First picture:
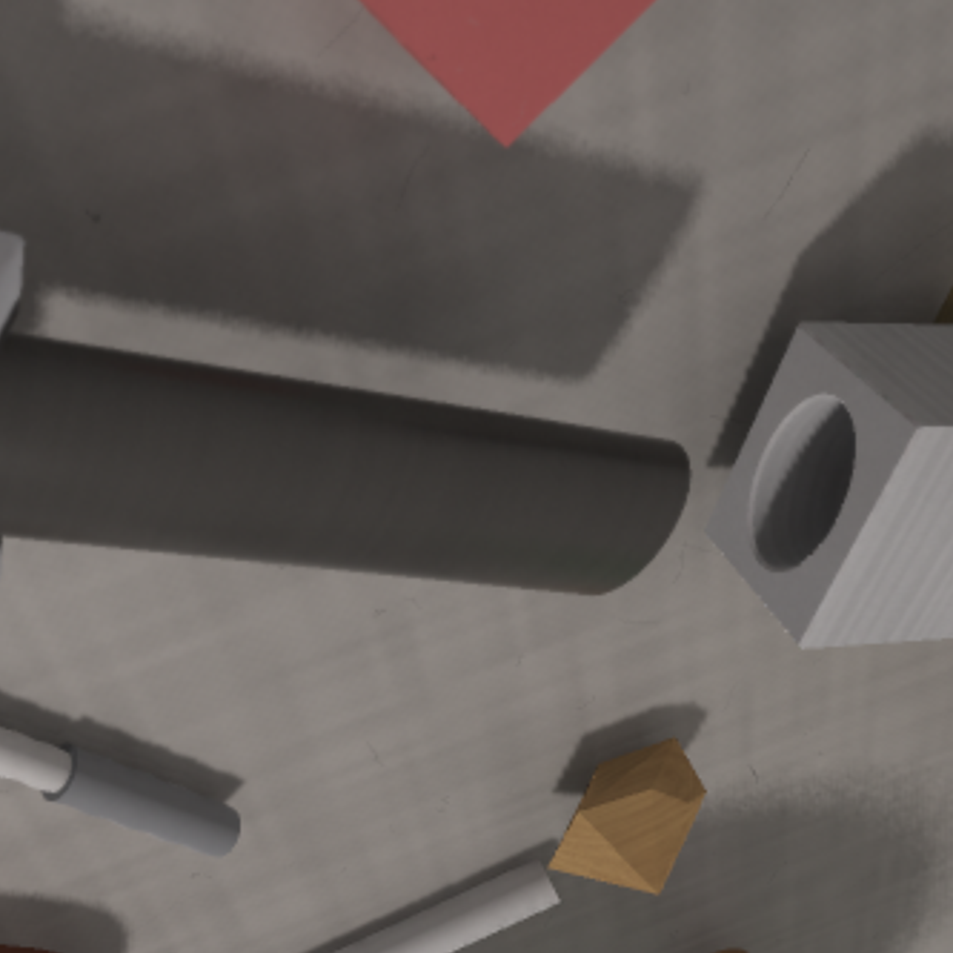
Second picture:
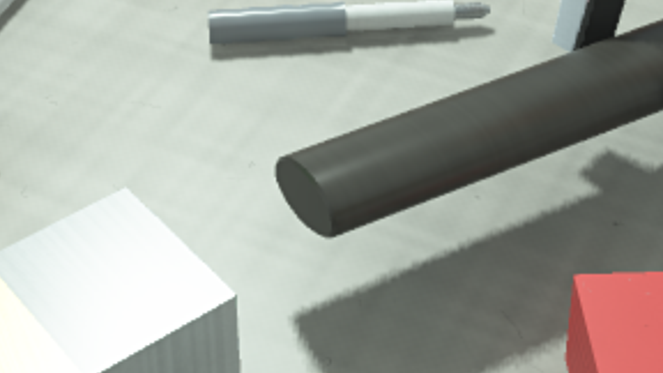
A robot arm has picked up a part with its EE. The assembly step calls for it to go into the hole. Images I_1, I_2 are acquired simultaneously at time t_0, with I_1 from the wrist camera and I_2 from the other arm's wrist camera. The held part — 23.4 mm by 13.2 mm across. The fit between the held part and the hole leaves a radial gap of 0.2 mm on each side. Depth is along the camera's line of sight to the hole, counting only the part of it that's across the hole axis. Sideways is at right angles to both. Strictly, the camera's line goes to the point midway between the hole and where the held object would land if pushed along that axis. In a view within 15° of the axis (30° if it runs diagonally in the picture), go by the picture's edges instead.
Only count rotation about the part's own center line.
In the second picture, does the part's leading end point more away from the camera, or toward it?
toward
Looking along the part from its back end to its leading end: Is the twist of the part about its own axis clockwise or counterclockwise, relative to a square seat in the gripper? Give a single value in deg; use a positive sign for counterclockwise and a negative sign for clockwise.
-11
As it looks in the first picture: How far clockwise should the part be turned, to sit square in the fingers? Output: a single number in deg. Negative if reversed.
-11
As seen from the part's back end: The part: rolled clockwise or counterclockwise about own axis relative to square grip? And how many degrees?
clockwise, 11 degrees
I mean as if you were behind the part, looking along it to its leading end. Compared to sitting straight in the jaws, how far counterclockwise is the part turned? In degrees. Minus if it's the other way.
-11
